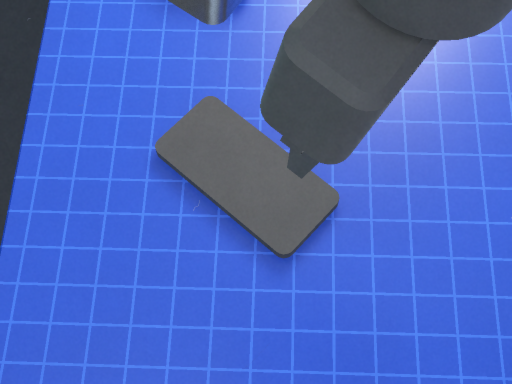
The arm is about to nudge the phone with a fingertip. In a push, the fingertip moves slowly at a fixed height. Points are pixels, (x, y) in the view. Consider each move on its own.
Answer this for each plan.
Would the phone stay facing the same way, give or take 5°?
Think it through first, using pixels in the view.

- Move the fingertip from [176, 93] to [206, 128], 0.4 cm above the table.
Center of mass: [245, 173]
The line of the push goes through the center of mass.
That leaves almost no lever to turn it.
Answer: Yes.

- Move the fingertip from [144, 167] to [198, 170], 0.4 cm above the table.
Center of mass: [245, 173]
The line of the push goes through the center of mass.
The fingertip meets that side 52° from head-on, so it slides along it, and the force ends up left of the center of mass.
That turns it clockwise.
Answer: No.
